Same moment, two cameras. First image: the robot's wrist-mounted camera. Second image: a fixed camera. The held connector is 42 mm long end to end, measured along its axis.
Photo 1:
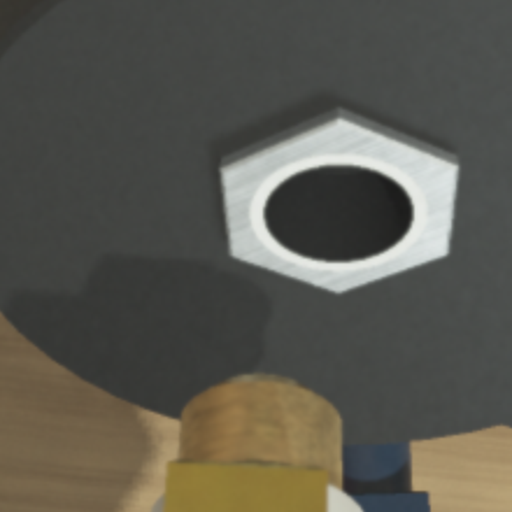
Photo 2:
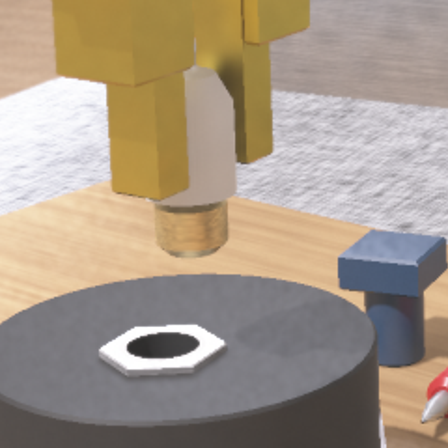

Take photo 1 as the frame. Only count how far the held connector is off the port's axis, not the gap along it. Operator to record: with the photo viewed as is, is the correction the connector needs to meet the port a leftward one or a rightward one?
Rightward

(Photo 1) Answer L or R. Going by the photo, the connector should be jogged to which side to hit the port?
R

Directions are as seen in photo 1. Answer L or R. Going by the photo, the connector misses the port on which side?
L

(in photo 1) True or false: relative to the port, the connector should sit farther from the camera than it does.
False

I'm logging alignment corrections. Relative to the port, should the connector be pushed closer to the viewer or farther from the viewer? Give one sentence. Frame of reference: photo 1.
It should be pushed closer to the viewer.

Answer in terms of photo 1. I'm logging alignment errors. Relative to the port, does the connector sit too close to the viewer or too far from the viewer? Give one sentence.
It sits too far from the viewer.
